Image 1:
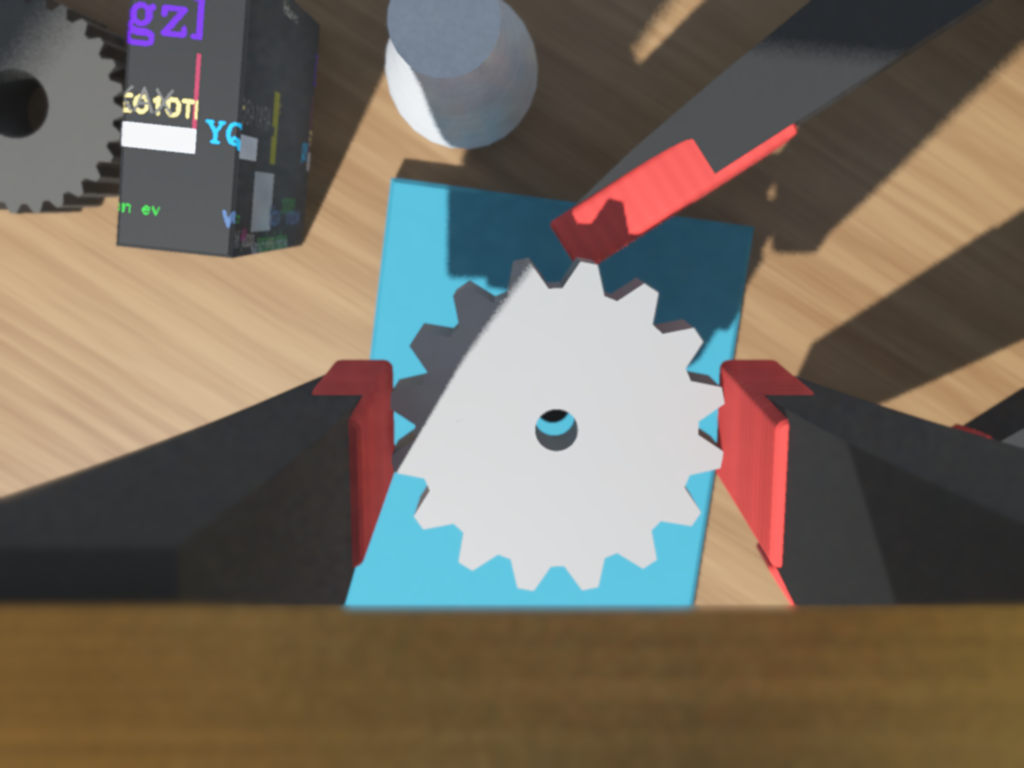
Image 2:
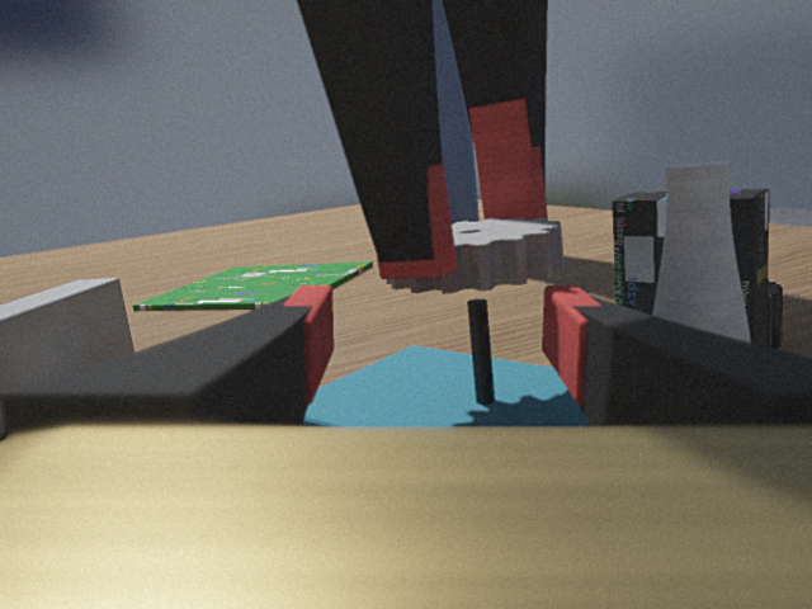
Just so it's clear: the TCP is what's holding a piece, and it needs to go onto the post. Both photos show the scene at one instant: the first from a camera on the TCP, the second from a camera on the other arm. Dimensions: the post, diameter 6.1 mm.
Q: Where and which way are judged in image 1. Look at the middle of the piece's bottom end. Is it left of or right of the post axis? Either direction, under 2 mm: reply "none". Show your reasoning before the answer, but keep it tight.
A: Leading end at (554, 415), post at (552, 405)
Gap along the axis ≈ 8.8 mm
Pushed straight on, it lands at (552, 406)
Its miss has a component of 0.3 px left
Scale that way ≈ 5.78 px/mm
Offset = 0.3 / 5.78 = 0.1 mm
Answer: none

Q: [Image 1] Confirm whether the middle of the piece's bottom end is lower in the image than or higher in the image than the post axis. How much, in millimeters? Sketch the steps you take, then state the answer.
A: Leading end at (554, 415), post at (552, 405)
Gap along the axis ≈ 8.8 mm
Pushed straight on, it lands at (552, 406)
Its miss has a component of 0.6 px down in the image
Scale that way ≈ 5.7 px/mm
Offset = 0.6 / 5.7 = 0.1 mm
Answer: Lower, 0.1 mm
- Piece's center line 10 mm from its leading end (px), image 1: (556, 427)
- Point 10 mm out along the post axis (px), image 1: (554, 415)
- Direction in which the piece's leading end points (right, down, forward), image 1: [0.00, -0.16, 0.99]
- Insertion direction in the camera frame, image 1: [0.00, -0.15, 0.99]
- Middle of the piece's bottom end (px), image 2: (474, 272)
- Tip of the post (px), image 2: (477, 301)
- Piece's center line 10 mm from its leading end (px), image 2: (471, 239)
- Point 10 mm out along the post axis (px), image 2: (474, 268)
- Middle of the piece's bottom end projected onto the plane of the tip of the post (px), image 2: (476, 301)
